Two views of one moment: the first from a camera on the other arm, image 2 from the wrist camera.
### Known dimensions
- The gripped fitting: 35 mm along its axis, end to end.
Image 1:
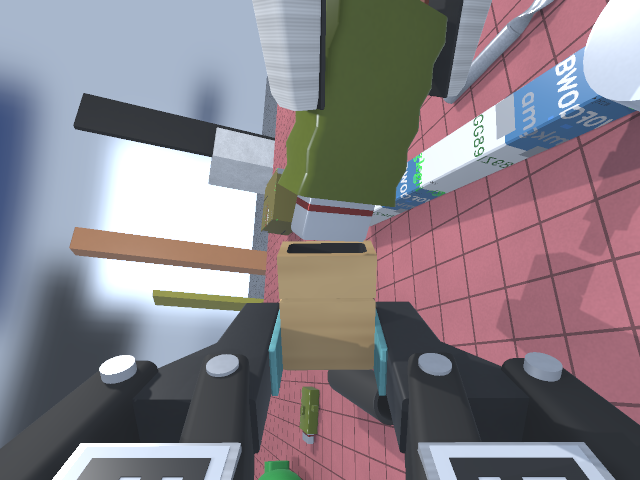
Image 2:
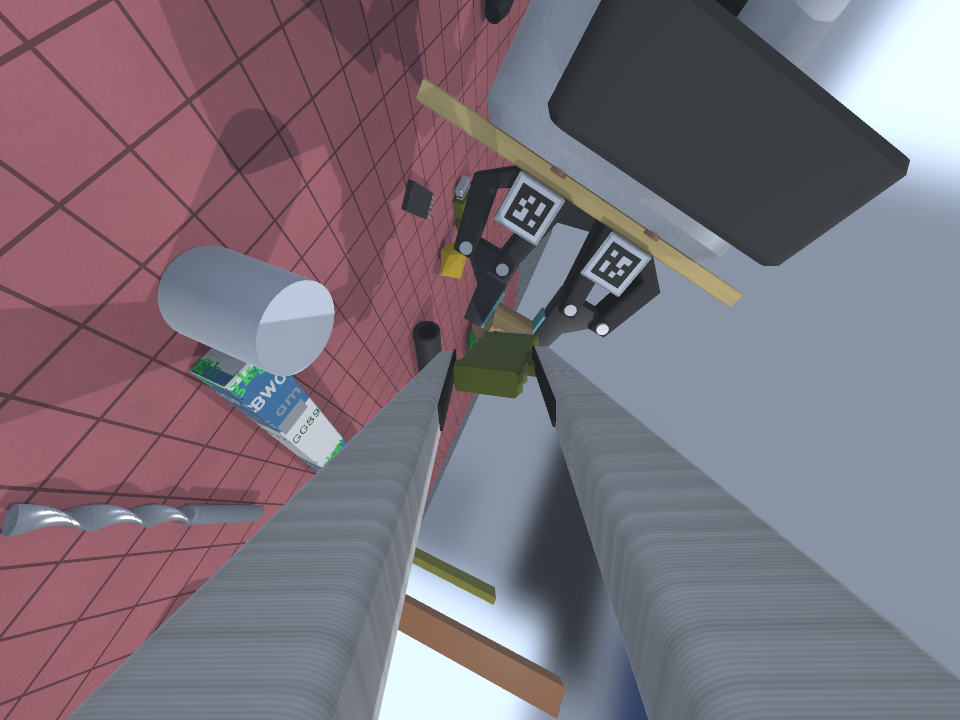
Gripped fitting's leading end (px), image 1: (328, 236)
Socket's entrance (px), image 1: (326, 248)
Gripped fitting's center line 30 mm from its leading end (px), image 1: (378, 40)
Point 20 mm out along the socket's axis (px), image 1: (325, 136)
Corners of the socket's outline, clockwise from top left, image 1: (289, 243), (364, 242), (367, 252), (285, 253)
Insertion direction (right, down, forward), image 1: [0.02, 0.96, 0.29]
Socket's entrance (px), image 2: (507, 345)
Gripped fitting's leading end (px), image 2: (514, 337)
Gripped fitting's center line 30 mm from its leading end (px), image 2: (490, 373)
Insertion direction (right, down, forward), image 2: [0.10, -0.52, 0.85]
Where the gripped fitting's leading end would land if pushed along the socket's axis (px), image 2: (515, 332)
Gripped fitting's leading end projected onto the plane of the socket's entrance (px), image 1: (328, 258)

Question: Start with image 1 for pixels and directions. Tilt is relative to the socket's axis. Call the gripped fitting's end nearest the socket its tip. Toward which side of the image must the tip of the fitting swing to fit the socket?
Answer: Right

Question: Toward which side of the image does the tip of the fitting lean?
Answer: Left

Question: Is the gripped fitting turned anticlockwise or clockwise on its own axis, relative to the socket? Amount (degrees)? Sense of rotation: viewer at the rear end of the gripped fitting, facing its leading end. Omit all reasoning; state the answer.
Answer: Anticlockwise, 33°

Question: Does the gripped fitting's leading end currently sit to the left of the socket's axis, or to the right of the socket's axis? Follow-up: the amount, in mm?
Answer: Right, 0.4 mm

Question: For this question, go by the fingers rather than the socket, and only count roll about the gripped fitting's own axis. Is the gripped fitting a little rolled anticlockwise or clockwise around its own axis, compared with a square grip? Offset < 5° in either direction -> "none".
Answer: none

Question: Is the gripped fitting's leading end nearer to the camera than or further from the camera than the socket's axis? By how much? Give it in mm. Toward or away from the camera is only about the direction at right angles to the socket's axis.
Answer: Nearer, 6.0 mm

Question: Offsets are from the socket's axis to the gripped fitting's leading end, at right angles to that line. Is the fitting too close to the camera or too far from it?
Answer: Too close

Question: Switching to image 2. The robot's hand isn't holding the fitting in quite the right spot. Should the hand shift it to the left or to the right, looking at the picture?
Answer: It should shift it to the left.

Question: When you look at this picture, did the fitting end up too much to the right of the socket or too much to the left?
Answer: right

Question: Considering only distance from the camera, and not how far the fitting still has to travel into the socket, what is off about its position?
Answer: It is too close to the camera

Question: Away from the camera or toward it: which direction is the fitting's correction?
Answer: Away from the camera.

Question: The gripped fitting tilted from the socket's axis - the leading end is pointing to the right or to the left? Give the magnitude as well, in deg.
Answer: Right, 12°

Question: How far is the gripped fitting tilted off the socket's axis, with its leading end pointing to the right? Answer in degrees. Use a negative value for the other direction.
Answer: 12
